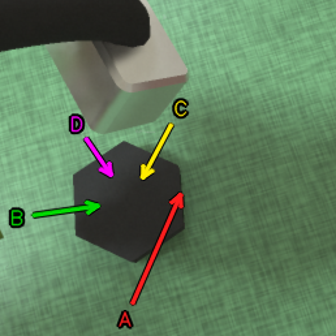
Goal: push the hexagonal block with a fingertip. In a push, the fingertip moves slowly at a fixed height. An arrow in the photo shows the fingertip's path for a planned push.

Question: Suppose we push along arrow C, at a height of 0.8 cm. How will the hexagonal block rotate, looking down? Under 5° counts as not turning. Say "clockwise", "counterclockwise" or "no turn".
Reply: no turn
